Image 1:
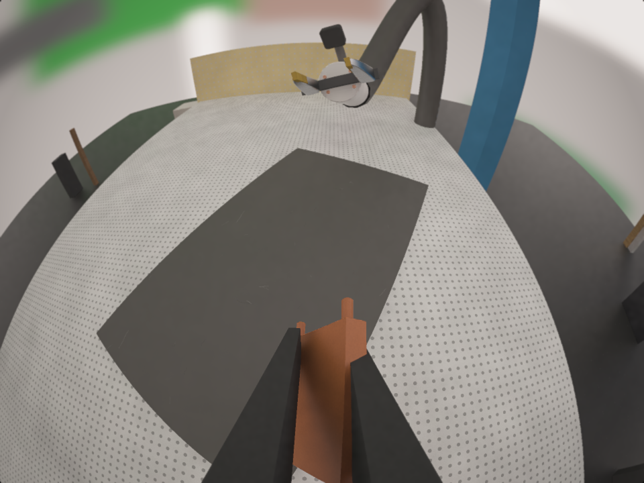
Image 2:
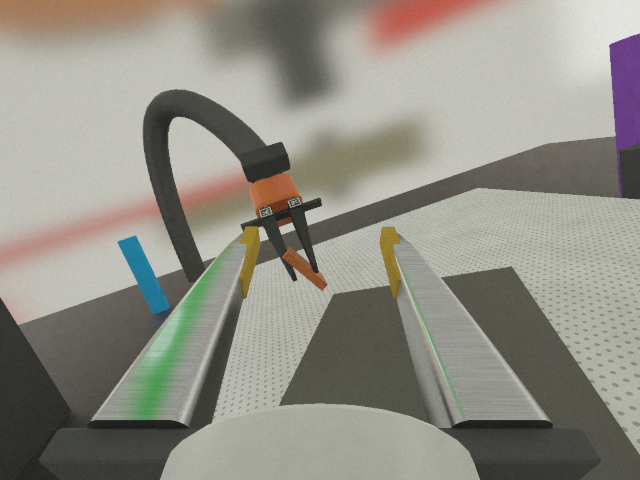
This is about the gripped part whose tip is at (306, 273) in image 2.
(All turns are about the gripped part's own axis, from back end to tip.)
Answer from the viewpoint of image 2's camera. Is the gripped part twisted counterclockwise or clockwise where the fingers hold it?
counterclockwise

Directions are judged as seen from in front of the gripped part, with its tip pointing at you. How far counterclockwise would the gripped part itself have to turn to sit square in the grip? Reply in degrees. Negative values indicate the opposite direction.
-30
